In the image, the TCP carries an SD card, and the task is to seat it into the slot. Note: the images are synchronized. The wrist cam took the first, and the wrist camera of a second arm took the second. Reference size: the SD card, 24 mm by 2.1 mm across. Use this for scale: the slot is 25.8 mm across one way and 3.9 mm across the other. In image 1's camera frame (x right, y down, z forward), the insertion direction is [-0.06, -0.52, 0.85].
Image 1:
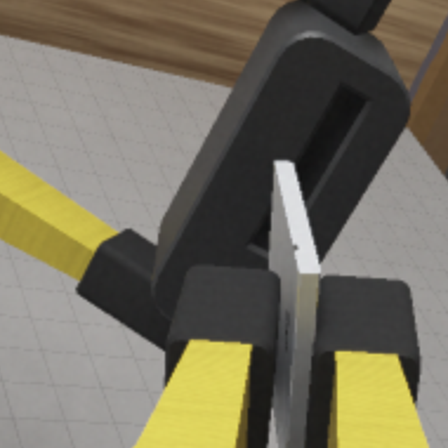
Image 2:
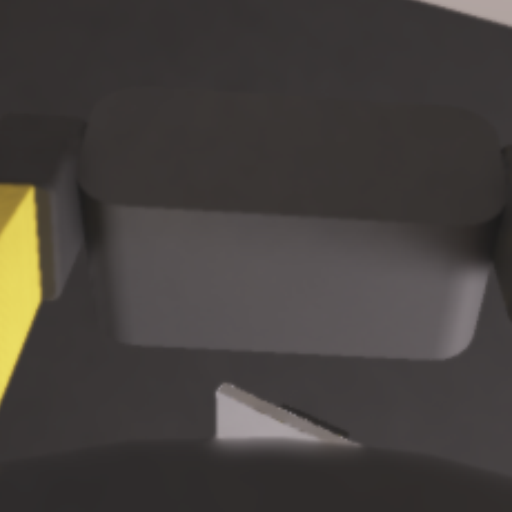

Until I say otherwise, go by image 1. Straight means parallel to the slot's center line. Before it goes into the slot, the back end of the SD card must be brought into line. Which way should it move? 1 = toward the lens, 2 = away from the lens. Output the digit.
1
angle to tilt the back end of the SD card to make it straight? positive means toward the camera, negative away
+1.5°
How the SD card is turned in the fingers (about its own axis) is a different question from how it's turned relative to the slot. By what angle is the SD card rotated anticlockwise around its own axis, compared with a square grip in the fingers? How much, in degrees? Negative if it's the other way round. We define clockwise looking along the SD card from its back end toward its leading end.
-0.2
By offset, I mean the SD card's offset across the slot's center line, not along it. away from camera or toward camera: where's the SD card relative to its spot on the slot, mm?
away from camera, 1 mm
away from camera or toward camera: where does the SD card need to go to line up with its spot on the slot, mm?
toward camera, 1 mm
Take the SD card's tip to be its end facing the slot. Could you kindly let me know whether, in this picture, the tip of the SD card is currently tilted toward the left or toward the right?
The tip is tilted toward the left.
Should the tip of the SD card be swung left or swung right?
It should be swung right.
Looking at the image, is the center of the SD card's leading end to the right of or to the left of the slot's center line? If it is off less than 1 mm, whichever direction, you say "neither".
left
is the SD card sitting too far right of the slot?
no
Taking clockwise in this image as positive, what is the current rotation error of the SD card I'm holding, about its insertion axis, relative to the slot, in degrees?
-26.2°
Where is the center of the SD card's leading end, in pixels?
[277, 256]
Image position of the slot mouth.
[307, 175]
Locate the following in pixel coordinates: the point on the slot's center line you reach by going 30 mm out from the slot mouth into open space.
[322, 255]
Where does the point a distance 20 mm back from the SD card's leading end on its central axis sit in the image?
[291, 329]
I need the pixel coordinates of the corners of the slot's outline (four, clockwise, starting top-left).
[343, 88], [367, 102], [274, 257], [251, 245]
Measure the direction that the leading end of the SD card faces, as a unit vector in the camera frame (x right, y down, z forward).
[-0.10, -0.53, 0.84]
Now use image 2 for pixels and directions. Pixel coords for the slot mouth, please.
[333, 285]
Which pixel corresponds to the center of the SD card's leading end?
[291, 419]
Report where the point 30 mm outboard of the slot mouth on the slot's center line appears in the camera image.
[319, 419]
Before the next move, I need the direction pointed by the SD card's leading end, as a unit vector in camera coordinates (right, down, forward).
[0.08, -0.65, -0.75]
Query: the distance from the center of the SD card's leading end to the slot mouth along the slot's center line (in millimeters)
25
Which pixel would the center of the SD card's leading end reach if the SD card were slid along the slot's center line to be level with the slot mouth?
[299, 304]
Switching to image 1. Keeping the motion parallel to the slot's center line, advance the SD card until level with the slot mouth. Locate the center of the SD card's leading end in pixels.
[271, 189]
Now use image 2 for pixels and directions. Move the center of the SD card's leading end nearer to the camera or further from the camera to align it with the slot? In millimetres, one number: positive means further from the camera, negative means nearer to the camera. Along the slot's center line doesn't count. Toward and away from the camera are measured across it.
4
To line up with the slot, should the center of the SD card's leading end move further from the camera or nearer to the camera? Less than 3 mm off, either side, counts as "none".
further
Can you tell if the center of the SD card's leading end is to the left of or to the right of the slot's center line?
left
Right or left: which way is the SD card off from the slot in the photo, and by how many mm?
Left, 4 mm
